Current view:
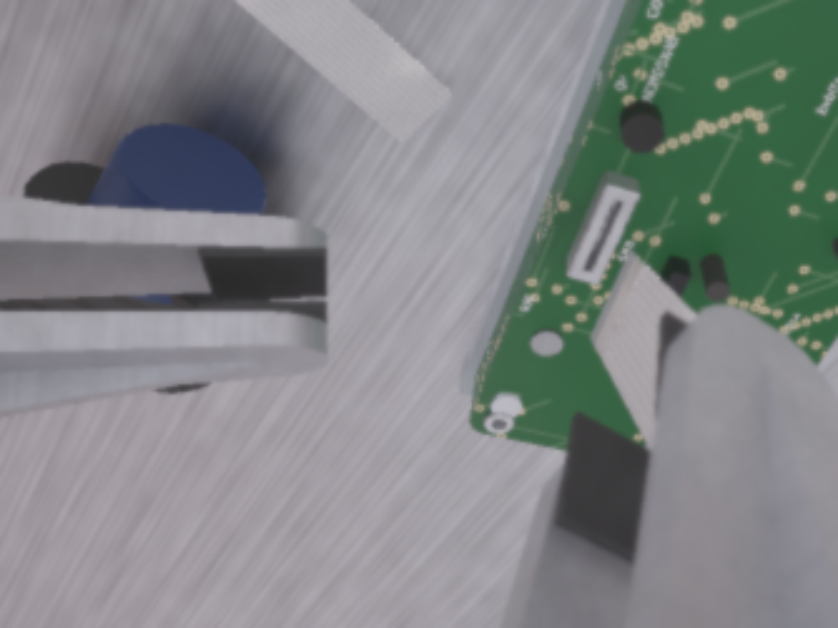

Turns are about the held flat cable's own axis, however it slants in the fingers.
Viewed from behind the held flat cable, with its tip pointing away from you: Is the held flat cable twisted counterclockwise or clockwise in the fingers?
Counterclockwise

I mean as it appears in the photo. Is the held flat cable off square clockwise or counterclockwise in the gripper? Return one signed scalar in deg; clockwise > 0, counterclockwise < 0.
-8
